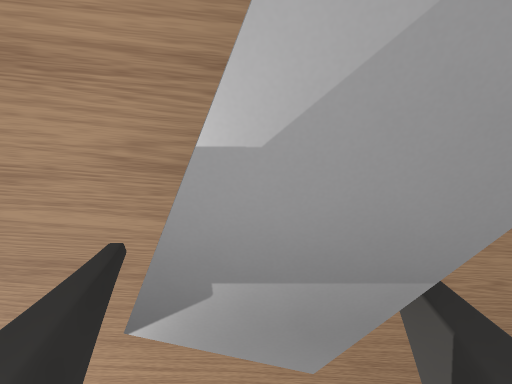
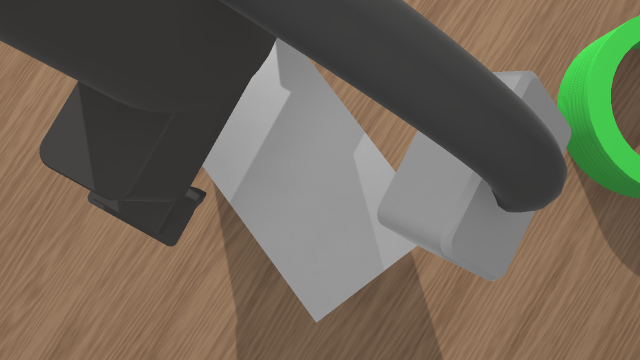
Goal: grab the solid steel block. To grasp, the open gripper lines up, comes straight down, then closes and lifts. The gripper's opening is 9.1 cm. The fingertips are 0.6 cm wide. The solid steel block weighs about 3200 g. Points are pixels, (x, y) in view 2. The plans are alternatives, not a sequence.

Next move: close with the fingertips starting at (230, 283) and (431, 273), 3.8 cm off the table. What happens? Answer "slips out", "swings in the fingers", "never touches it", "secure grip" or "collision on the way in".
slips out

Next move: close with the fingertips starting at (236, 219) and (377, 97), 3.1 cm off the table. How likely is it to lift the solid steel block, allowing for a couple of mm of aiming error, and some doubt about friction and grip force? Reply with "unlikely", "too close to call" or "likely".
too close to call

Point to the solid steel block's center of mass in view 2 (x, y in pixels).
(299, 170)
